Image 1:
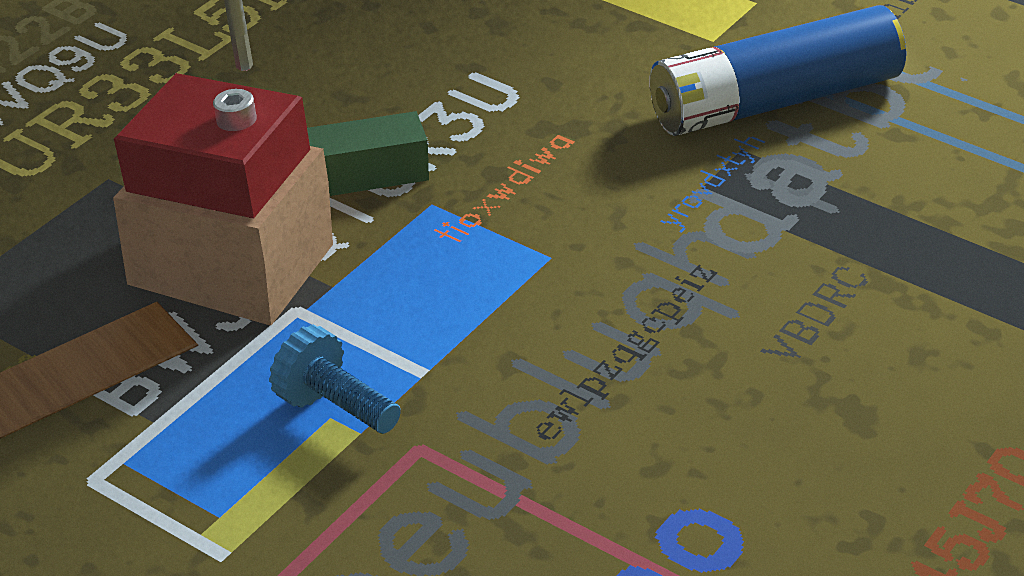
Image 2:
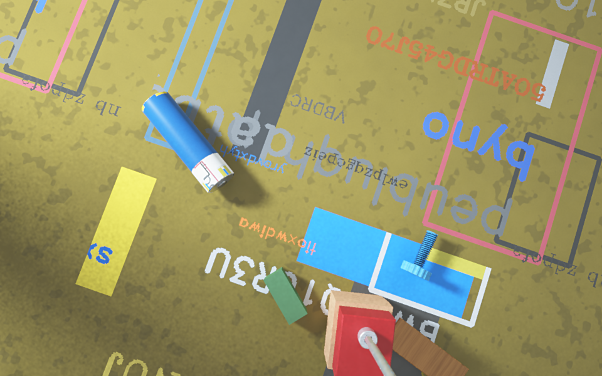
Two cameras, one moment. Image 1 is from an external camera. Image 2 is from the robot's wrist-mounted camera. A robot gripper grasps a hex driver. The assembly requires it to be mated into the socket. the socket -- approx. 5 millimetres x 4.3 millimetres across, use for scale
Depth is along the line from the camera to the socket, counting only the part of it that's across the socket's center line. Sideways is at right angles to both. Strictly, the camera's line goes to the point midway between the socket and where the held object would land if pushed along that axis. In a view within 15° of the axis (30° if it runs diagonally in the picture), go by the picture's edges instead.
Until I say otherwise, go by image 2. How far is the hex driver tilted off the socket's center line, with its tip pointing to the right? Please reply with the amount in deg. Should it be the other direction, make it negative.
-2

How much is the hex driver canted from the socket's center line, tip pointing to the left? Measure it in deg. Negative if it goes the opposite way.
2

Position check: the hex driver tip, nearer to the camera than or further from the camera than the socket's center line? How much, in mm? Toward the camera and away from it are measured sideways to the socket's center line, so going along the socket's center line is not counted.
4 mm nearer

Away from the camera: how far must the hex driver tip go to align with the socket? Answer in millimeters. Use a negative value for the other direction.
4
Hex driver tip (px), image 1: [244, 67]
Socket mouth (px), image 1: [232, 99]
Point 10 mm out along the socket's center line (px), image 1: [226, 63]
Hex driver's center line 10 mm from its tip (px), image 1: [238, 31]
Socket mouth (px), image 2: [368, 340]
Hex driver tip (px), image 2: [368, 339]
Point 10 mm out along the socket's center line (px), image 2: [372, 348]
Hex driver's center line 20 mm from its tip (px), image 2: [378, 355]
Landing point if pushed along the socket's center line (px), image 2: [365, 333]
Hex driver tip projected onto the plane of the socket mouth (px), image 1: [249, 96]
